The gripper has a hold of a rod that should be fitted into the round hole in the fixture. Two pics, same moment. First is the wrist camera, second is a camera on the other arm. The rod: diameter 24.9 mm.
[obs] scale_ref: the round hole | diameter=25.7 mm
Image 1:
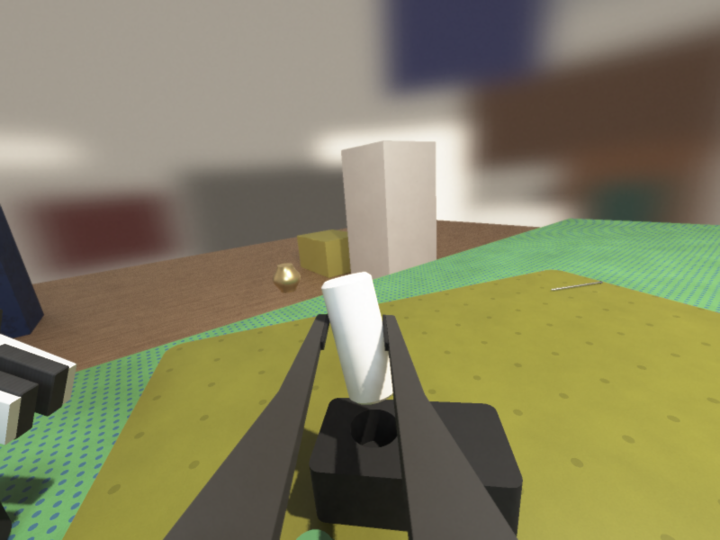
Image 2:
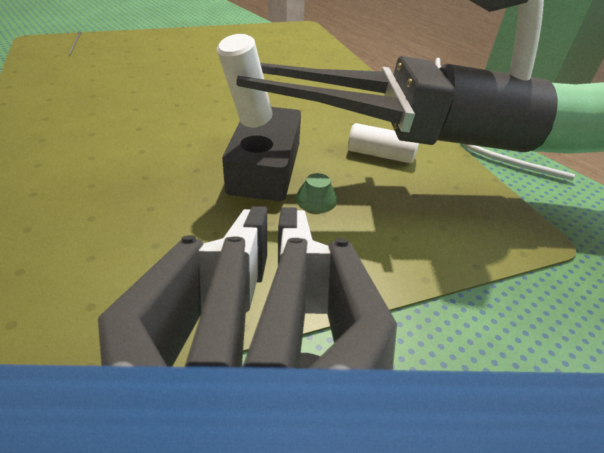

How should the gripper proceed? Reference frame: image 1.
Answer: Swing the rod's top 10 deg to the right and 12 deg nearer to the camera, pivoting on its leading end. Move the rod 0.9 mm to the left. Then slide it straight in.
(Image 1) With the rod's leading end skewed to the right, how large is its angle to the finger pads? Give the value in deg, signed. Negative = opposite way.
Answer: 15
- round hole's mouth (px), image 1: [374, 427]
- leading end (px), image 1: [373, 393]
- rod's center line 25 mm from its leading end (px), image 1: [362, 345]
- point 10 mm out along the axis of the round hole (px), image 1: [373, 411]
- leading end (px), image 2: [256, 118]
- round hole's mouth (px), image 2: [256, 143]
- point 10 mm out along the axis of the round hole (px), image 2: [256, 132]
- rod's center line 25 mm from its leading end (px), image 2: [248, 89]
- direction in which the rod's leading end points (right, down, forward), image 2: [0.15, 0.60, 0.78]
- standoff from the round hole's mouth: 21.2 mm
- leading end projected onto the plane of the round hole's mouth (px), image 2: [257, 143]
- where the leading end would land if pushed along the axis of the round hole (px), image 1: [376, 427]
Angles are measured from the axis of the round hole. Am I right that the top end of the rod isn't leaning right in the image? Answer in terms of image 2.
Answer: Yes
